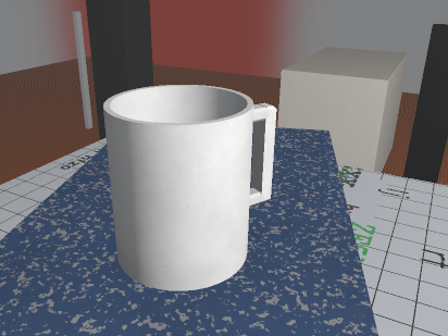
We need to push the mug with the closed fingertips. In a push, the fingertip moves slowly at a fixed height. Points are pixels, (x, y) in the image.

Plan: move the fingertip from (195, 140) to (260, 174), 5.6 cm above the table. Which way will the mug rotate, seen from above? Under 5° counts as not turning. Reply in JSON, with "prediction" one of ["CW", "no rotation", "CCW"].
{"prediction": "CW"}
